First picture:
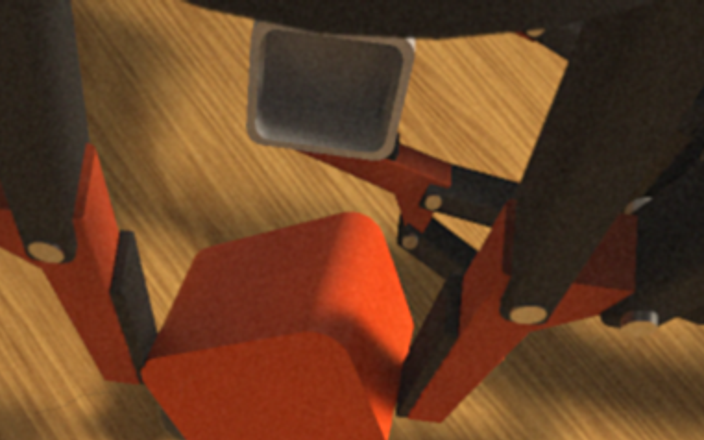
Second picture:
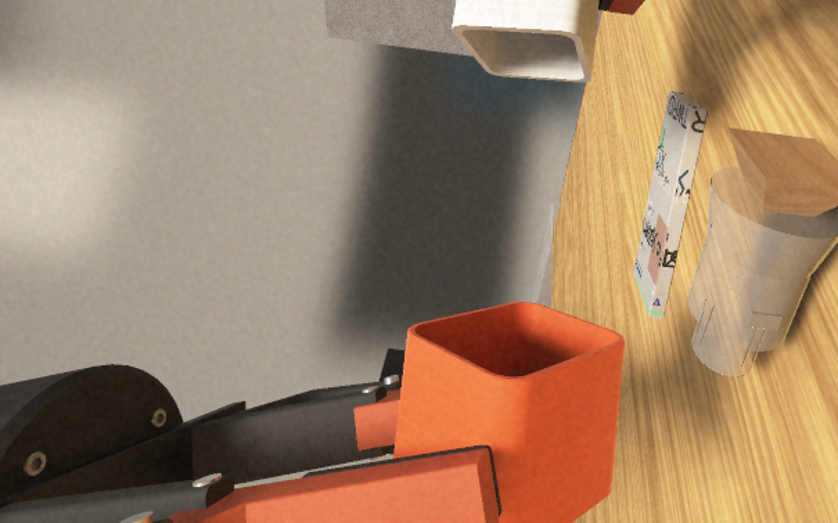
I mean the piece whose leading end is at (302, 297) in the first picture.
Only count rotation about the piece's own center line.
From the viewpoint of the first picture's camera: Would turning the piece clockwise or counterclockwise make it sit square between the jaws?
Clockwise
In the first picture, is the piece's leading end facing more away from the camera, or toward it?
Away
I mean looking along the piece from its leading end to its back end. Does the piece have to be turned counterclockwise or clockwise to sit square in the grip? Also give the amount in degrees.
29 degrees counterclockwise
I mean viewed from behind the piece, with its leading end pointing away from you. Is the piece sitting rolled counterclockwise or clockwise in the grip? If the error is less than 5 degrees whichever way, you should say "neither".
Counterclockwise
